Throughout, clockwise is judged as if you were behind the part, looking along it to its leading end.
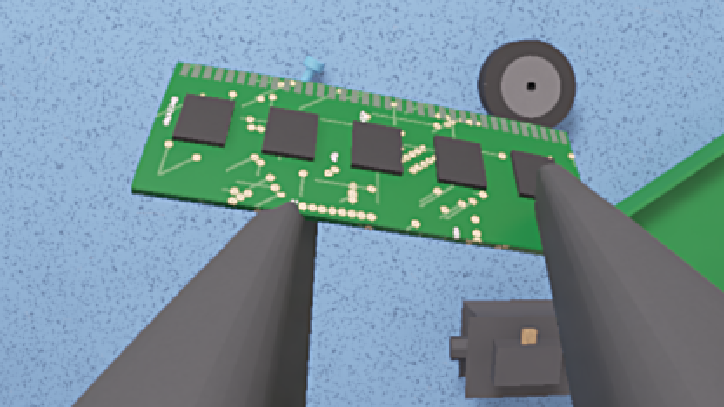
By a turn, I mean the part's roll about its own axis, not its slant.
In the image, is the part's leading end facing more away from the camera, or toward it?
away

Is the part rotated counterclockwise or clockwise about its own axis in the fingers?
clockwise
